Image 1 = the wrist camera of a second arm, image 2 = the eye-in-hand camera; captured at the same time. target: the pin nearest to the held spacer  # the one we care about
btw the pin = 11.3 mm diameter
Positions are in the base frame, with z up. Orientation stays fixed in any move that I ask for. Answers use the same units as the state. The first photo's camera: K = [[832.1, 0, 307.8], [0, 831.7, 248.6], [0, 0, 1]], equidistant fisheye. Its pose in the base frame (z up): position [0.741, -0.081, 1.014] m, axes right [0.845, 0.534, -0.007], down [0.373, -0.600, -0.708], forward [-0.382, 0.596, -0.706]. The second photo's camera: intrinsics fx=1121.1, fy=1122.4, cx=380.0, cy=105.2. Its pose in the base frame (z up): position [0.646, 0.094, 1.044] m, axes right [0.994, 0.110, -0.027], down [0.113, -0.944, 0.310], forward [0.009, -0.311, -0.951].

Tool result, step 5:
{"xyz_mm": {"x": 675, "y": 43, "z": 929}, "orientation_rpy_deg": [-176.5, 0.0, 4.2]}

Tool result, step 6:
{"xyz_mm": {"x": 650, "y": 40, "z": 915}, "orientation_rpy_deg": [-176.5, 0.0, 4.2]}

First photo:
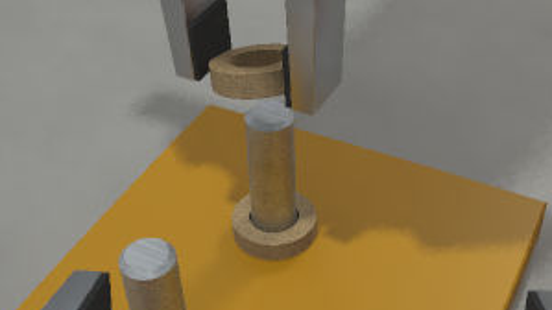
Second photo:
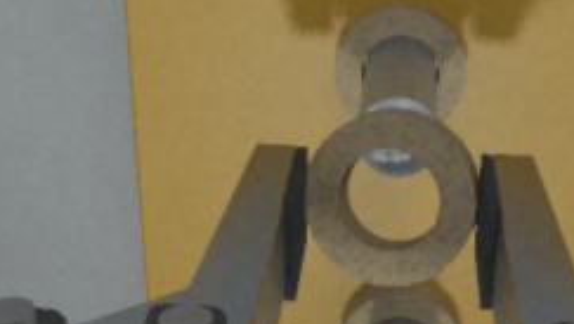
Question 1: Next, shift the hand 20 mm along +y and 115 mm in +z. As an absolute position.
{"x": 650, "y": 60, "z": 1030}
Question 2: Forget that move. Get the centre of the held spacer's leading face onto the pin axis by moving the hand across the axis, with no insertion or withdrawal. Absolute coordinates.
{"x": 650, "y": 43, "z": 915}
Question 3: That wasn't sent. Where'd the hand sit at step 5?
{"x": 675, "y": 43, "z": 929}
